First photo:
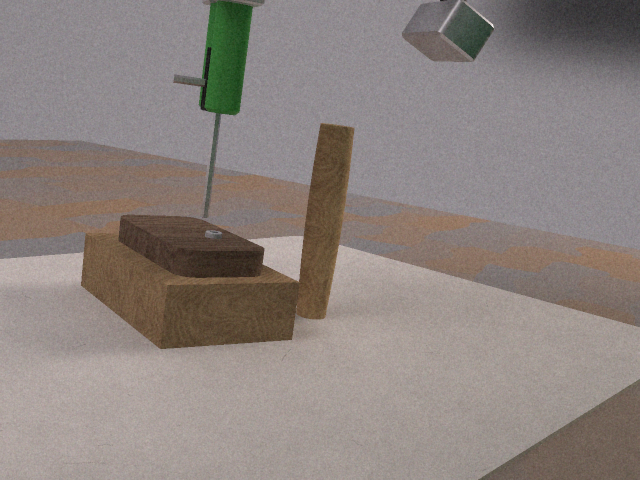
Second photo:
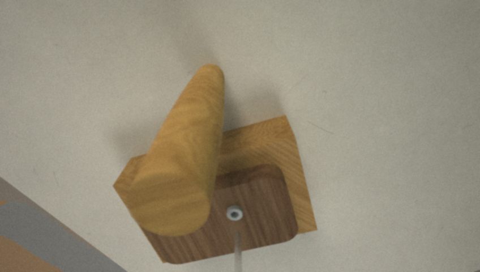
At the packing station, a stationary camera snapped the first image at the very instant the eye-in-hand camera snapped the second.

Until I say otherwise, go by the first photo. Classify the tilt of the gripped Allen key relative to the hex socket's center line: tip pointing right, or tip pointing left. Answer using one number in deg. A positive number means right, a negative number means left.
0

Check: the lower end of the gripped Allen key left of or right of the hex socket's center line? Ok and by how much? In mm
Left, 6 mm

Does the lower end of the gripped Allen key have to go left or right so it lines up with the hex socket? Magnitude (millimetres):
Right, 6 mm

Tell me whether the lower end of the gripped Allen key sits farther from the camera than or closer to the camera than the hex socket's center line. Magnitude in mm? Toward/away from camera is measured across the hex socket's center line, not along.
Closer, 3 mm

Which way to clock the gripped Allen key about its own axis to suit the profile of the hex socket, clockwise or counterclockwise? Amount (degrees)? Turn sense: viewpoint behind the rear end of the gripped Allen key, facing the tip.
Hard to tell from this view: probably between 12 degrees counterclockwise and 44 degrees counterclockwise. A closer look or another angle would help.

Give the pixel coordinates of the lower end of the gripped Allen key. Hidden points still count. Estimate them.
x=204, y=217

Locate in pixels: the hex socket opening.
x=214, y=231

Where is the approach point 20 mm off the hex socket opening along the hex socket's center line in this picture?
x=218, y=195

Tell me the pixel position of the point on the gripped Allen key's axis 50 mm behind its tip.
x=216, y=125

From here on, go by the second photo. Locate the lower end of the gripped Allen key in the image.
x=237, y=233

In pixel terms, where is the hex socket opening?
x=234, y=215

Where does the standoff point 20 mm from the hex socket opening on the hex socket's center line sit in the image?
x=234, y=244

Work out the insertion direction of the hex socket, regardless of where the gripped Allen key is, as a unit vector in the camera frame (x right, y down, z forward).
[0.00, -0.44, 0.90]

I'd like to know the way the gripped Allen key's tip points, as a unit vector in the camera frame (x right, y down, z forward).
[0.00, -0.44, 0.90]

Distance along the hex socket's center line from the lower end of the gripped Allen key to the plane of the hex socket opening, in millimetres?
8 mm

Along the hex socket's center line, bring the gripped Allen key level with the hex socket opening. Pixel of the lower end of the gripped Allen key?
x=237, y=223

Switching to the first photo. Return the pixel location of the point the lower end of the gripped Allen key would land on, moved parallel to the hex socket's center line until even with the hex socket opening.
x=203, y=231

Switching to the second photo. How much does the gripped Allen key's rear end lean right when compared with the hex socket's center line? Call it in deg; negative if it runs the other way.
0
